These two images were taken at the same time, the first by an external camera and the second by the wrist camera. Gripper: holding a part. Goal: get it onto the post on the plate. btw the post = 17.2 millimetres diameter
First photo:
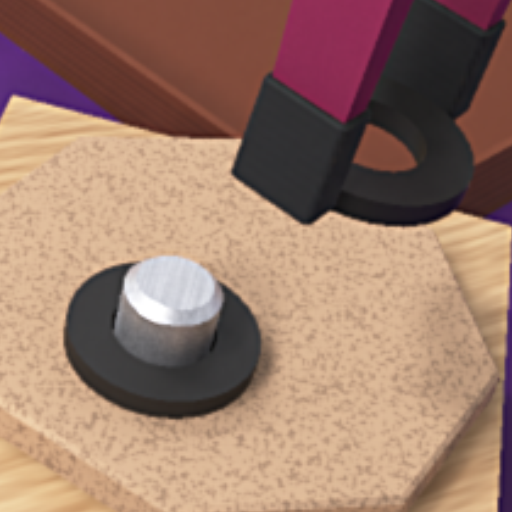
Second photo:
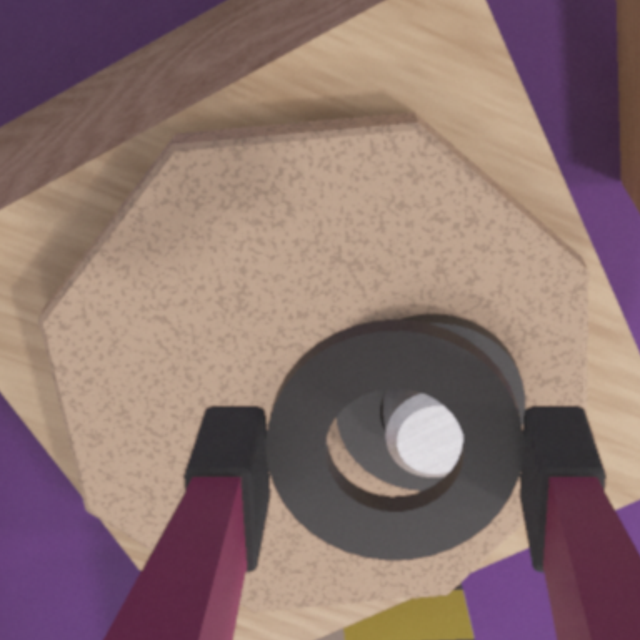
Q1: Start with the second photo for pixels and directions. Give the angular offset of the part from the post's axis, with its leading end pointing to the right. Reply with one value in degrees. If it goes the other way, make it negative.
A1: 3
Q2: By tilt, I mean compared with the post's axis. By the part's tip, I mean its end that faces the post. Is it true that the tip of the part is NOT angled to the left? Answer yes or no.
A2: yes
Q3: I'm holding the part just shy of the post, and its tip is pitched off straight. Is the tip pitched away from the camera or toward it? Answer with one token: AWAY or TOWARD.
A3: AWAY
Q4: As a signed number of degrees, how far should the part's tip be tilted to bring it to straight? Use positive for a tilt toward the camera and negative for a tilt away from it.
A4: +4°
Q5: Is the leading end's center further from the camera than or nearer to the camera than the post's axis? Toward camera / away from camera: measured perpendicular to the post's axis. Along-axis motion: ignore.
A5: Nearer
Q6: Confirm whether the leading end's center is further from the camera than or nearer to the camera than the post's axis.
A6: Nearer
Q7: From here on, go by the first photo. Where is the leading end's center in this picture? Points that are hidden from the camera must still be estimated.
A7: [361, 155]
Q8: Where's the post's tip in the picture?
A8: [175, 282]
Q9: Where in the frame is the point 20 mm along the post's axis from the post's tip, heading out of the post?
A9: [197, 192]
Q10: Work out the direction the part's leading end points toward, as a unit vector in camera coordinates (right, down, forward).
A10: [-0.28, 0.79, 0.54]
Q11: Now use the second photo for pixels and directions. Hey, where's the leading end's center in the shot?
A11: [394, 436]
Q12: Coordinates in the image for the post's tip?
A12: [436, 440]
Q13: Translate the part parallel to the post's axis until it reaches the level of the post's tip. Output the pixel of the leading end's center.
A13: [382, 324]
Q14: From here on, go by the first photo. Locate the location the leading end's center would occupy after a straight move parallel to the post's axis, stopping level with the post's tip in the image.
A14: [309, 324]
